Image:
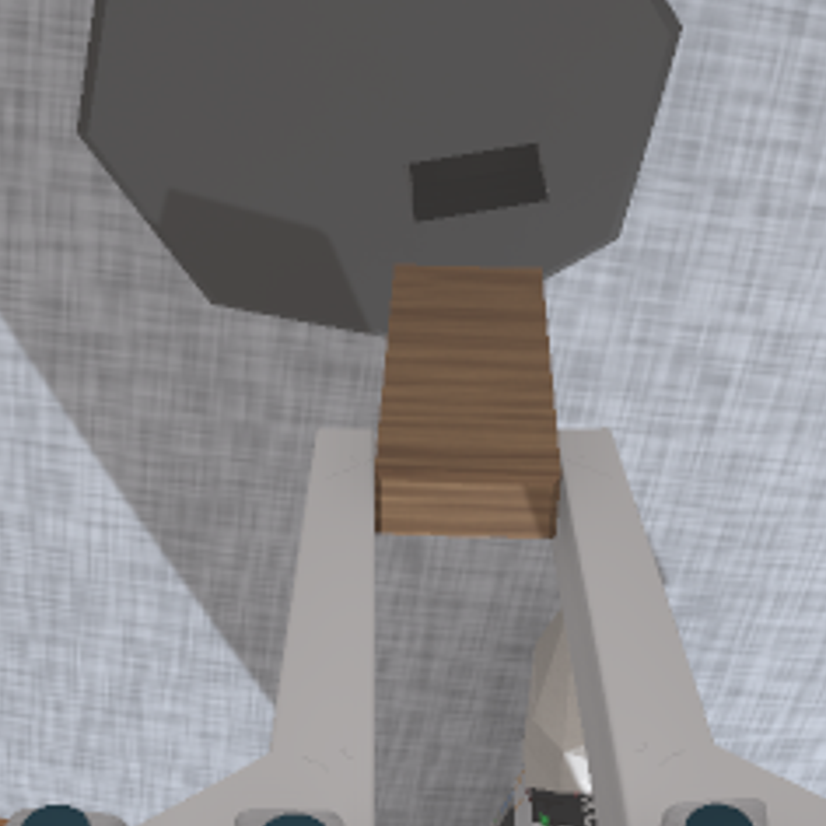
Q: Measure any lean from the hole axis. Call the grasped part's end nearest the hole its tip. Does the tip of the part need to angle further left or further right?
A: Further left
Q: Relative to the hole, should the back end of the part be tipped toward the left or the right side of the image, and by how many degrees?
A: Toward the right side, 2.7 degrees
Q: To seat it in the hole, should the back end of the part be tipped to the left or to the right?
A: right
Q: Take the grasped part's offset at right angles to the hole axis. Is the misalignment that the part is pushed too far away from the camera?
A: Yes
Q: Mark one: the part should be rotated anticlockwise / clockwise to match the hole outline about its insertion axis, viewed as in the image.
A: anticlockwise
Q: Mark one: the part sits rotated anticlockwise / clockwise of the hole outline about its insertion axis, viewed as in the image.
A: clockwise
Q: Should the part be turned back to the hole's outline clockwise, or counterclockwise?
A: counterclockwise
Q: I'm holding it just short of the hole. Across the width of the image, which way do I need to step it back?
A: To the right.
